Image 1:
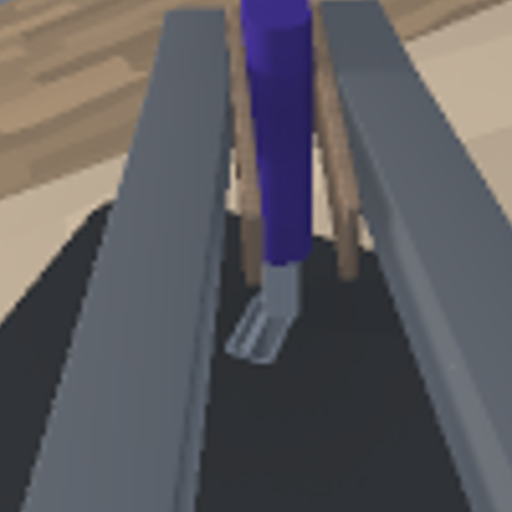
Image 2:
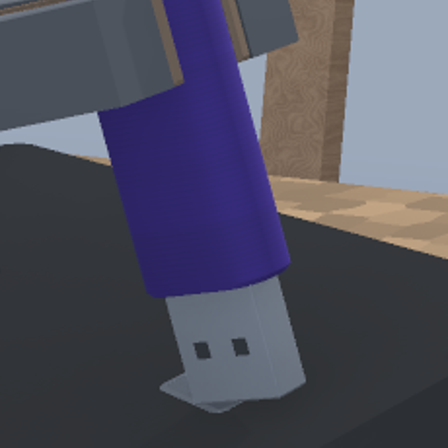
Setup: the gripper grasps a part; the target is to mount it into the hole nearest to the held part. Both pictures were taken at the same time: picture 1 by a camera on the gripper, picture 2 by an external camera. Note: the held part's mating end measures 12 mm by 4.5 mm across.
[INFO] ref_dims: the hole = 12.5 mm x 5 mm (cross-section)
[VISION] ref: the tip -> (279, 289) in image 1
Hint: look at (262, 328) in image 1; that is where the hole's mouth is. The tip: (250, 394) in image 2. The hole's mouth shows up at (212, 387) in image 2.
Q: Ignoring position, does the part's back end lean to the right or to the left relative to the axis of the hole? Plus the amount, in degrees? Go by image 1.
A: left, 7 degrees

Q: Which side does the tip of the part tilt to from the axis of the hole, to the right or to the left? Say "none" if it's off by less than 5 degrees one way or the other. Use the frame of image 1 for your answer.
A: right

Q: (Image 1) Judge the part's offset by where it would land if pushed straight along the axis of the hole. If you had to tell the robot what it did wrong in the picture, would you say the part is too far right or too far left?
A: I'd say it's too far right.

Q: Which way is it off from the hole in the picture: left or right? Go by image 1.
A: Right

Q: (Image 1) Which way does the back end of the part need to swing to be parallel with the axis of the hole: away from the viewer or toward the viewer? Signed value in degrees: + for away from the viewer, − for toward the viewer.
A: 6

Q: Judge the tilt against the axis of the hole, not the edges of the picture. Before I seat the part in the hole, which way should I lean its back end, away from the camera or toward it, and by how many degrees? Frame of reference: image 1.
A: Away from the camera, by 6 degrees.

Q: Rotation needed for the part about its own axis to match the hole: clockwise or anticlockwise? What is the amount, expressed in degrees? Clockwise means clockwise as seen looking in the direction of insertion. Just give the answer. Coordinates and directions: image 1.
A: clockwise, 22 degrees

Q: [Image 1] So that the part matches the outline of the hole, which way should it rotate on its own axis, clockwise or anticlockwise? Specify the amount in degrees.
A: clockwise, 22 degrees

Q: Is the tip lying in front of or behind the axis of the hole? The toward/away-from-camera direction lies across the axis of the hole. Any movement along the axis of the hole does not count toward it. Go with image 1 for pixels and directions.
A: behind
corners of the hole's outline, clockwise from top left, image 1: (259, 297), (292, 307), (266, 360), (230, 350)
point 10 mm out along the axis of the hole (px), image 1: (271, 272)
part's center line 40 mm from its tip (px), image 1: (277, 57)
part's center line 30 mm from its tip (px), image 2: (173, 112)
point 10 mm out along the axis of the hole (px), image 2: (184, 301)
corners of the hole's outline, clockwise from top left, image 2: (164, 386), (204, 365), (261, 388), (220, 410)
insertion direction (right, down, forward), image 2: [0.25, 0.94, 0.24]
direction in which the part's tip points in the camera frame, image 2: [0.25, 0.96, 0.08]
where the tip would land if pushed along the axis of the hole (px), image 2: (252, 402)
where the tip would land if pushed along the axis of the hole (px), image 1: (278, 294)
